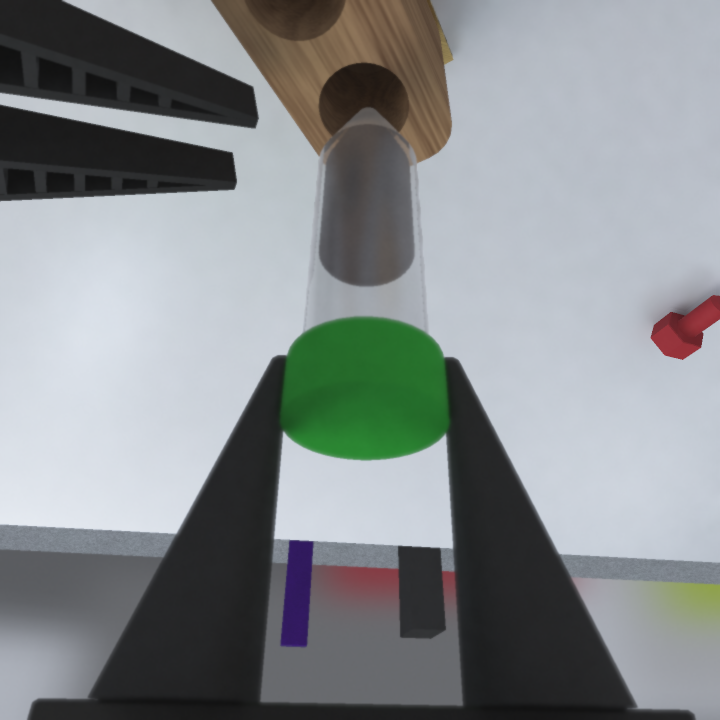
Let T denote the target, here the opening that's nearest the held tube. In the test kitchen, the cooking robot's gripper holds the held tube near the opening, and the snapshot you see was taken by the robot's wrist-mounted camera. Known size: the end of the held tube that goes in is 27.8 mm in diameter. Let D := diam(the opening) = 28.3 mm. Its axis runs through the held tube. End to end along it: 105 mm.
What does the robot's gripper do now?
Move the held tube 1 mm left. Then guide it straight in.
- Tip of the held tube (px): [368, 118]
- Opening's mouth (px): [363, 108]
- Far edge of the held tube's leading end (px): [368, 128]
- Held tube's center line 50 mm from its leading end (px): [366, 231]
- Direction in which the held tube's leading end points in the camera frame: [0.02, -0.83, 0.56]
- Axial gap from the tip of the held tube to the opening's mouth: 6 mm
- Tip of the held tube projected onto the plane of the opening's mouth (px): [368, 107]
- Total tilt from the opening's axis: 0.0 degrees
